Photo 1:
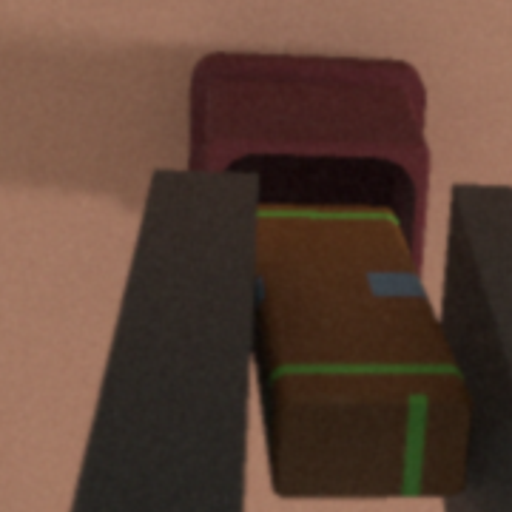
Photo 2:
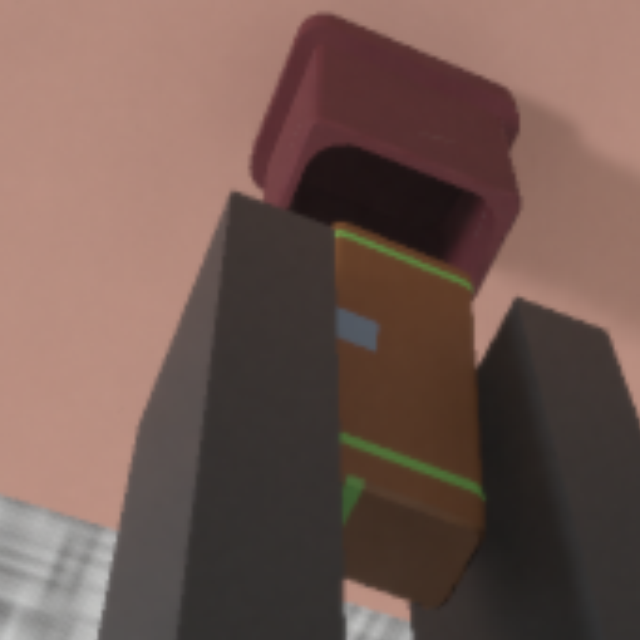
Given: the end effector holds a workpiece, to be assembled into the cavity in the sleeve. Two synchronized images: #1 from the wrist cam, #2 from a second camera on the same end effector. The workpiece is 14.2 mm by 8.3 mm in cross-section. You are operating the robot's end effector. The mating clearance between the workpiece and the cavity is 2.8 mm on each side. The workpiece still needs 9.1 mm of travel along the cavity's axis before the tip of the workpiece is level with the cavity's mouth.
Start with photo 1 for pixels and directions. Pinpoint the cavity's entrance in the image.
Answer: (315, 221)
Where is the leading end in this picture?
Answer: (317, 245)
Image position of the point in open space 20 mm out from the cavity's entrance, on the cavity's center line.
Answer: (326, 300)
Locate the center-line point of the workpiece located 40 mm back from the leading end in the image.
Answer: (373, 449)
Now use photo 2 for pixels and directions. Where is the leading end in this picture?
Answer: (388, 282)
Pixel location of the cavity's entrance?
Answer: (387, 231)
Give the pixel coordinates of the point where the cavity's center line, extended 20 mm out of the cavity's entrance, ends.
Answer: (392, 330)
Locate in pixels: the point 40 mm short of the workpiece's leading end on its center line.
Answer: (372, 539)
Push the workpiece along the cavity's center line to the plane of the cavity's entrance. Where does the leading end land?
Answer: (386, 240)
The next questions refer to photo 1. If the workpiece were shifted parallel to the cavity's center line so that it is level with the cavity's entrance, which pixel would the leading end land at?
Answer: (313, 212)
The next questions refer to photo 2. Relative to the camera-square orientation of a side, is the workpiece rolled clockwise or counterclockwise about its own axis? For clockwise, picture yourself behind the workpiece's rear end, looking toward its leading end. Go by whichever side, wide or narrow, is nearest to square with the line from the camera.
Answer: Clockwise
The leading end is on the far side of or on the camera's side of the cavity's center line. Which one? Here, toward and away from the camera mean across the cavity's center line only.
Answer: Far side
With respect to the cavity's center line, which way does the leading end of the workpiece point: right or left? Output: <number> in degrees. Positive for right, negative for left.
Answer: +3
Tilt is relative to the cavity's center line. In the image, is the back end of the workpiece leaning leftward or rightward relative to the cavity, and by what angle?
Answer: Leftward, 3°
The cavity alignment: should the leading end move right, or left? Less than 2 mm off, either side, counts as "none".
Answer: none
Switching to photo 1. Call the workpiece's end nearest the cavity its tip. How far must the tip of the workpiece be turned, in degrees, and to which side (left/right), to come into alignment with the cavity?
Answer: 3 degrees, right
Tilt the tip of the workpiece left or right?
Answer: Right
